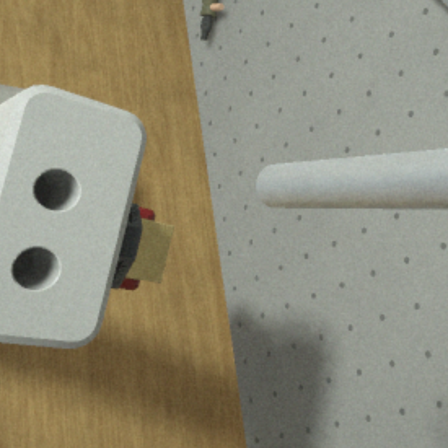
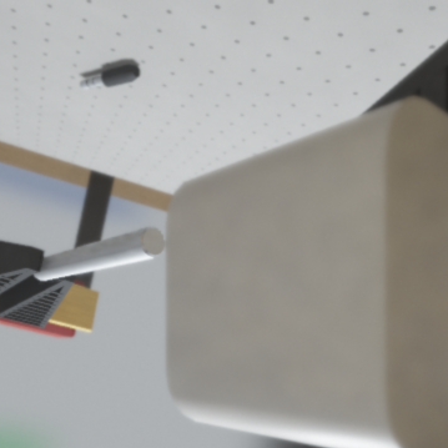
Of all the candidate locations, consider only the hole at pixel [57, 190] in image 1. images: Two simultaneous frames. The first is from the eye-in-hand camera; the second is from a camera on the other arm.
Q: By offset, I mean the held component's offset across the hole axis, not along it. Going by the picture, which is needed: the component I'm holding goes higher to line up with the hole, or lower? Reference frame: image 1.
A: higher
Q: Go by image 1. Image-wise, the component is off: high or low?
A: Low
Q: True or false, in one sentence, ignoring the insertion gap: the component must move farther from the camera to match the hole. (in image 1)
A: False, it must not move farther from the camera.
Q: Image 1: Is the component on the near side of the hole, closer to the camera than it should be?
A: No
